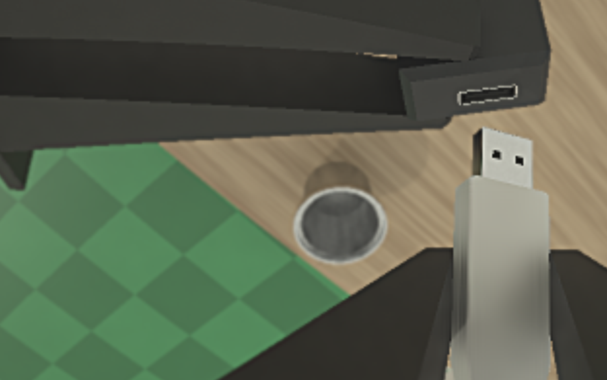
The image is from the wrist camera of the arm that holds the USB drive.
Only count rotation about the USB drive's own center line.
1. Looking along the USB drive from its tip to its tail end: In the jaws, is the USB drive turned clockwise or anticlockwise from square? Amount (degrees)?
29° anticlockwise
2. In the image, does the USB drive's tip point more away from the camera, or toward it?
away
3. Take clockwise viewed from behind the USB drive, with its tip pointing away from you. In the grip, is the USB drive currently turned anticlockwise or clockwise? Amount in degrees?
29° clockwise
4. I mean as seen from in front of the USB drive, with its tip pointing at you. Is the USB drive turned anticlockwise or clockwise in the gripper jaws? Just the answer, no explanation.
anticlockwise
